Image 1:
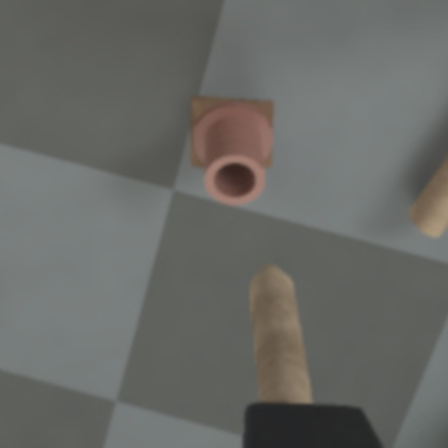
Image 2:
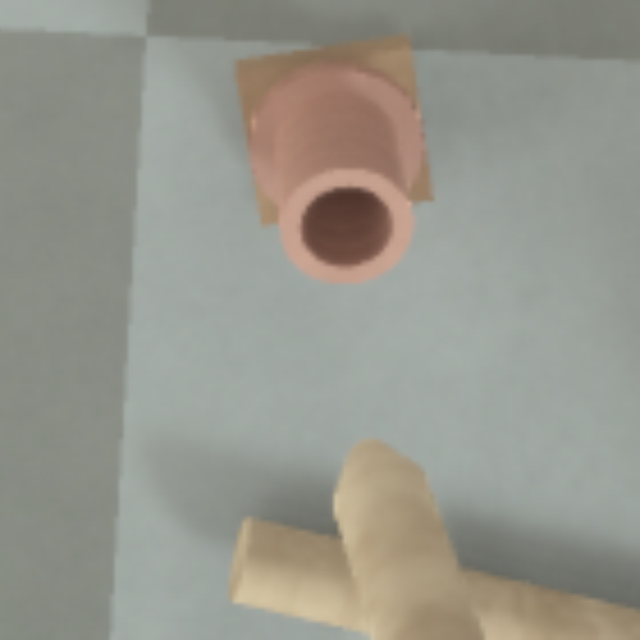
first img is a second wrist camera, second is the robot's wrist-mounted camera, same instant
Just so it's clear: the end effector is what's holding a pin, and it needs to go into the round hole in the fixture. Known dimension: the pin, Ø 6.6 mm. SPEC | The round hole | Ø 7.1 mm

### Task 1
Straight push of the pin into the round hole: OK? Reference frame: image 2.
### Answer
No. Tilt the pin's back end 8° left, pivoting on its tip. Move the pin 0.0045 m toward the camera. Then push it straight in.
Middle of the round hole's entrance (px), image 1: [234, 180]
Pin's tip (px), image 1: [269, 272]
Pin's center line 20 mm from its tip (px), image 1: [281, 370]
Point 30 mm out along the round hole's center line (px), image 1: [242, 323]
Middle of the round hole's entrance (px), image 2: [346, 226]
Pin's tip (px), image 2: [368, 457]
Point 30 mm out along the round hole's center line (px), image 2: [381, 508]
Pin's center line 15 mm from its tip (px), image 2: [422, 621]
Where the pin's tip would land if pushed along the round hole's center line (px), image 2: [346, 277]
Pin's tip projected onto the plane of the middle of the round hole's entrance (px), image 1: [261, 183]
